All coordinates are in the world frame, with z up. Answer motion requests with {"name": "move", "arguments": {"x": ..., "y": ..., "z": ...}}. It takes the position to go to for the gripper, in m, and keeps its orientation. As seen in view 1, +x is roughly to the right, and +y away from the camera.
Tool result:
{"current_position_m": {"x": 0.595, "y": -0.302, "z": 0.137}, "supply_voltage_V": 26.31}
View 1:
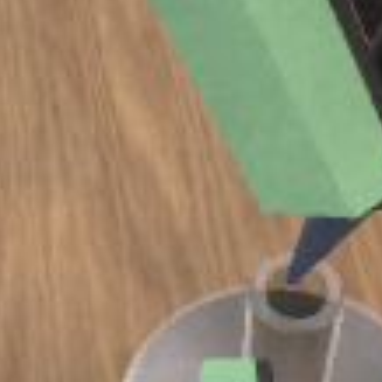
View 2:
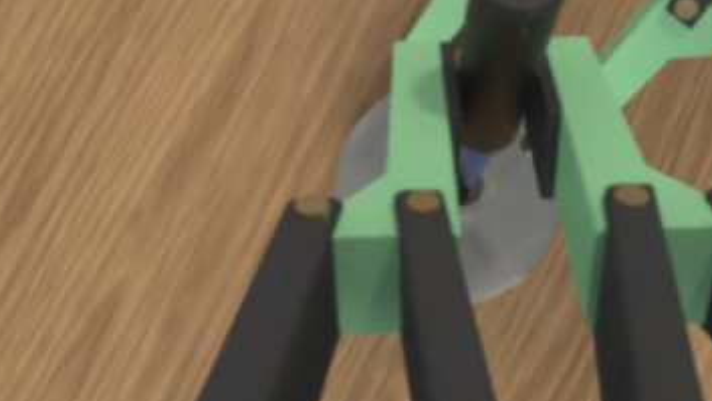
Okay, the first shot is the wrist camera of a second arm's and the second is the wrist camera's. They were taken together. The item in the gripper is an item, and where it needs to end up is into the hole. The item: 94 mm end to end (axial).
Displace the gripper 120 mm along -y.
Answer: {"name": "move", "arguments": {"x": 0.595, "y": -0.422, "z": 0.137}}
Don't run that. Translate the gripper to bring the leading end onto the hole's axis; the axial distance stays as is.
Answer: {"name": "move", "arguments": {"x": 0.596, "y": -0.301, "z": 0.137}}
